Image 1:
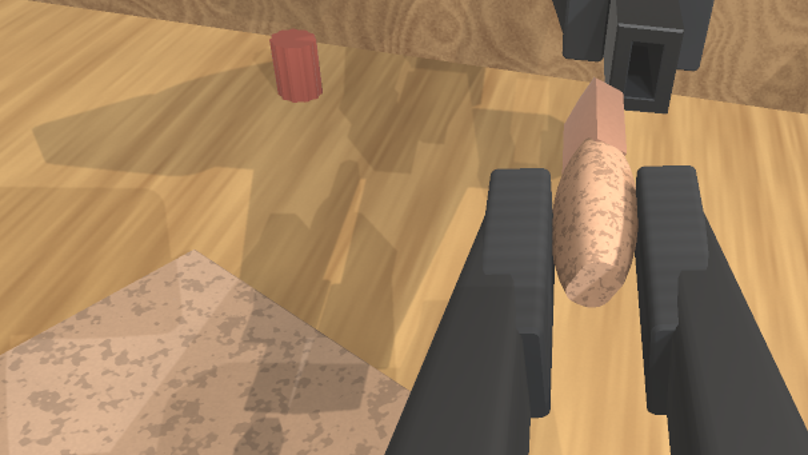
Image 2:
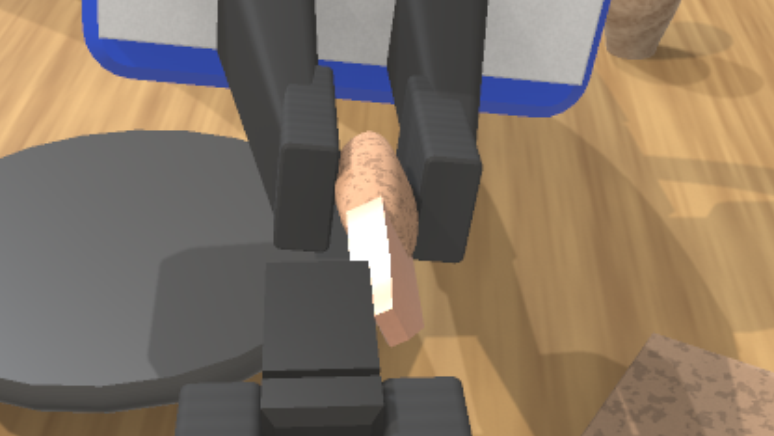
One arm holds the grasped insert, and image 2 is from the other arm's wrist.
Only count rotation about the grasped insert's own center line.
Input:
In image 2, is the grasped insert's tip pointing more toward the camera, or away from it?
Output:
Toward
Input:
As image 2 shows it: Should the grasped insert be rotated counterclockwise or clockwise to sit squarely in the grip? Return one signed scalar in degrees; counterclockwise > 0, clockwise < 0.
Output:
-32
